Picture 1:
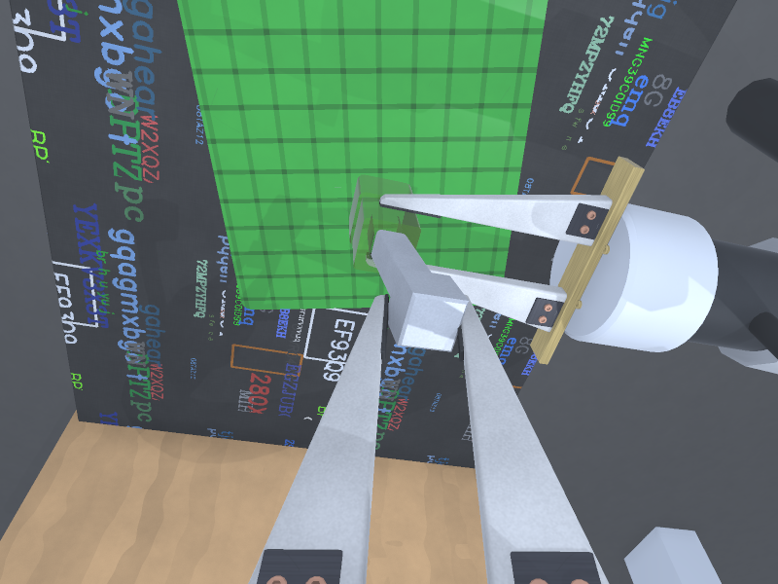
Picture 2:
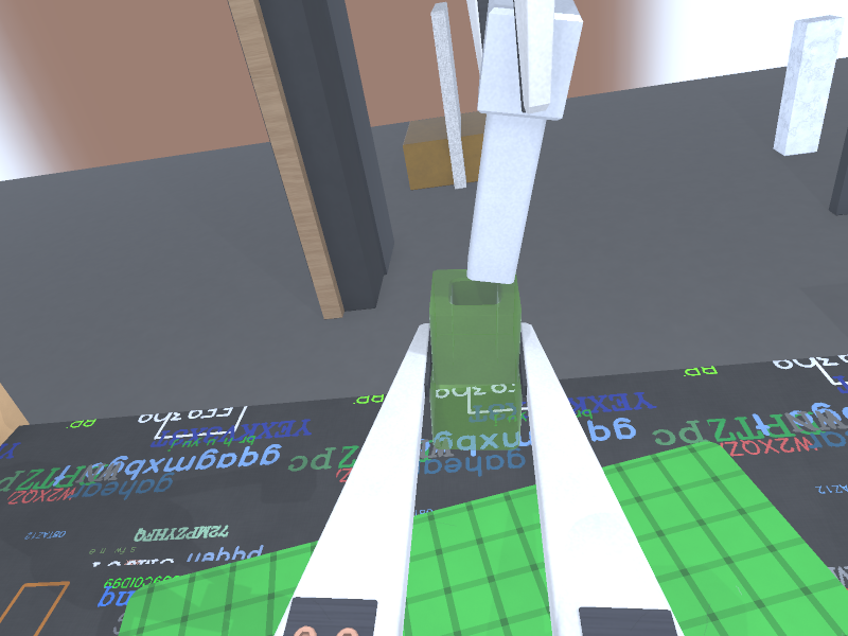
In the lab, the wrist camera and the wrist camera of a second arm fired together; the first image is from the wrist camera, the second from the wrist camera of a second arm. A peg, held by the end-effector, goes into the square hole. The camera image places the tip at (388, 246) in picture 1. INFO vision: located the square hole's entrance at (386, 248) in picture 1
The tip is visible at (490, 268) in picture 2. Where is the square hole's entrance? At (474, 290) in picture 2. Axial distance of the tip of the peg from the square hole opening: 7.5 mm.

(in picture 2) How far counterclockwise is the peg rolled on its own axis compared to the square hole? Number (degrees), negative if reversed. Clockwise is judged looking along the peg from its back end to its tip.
-2

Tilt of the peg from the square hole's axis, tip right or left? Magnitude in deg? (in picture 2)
left, 7 degrees

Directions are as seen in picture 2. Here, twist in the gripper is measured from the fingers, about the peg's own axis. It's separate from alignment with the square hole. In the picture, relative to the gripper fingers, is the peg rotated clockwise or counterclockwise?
It's rotated clockwise.

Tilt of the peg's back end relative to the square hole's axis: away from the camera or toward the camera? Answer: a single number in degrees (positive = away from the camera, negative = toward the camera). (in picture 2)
-6

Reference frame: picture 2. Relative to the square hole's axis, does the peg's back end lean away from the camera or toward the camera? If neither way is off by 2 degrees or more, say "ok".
toward

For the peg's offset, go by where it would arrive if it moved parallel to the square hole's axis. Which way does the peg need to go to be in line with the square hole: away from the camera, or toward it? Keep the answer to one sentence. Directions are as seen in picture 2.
It needs to go toward the camera.

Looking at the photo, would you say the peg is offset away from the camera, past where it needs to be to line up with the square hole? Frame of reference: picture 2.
Yes

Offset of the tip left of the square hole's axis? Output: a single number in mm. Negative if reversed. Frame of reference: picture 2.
-4.9
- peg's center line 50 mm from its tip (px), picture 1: (416, 294)
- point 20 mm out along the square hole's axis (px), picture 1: (390, 269)
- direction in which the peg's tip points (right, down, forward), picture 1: [-0.21, -0.42, 0.88]
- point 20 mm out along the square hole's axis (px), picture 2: (474, 232)
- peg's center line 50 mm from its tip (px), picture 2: (517, 104)
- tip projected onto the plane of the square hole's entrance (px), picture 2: (490, 289)
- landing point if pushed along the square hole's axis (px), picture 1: (387, 239)
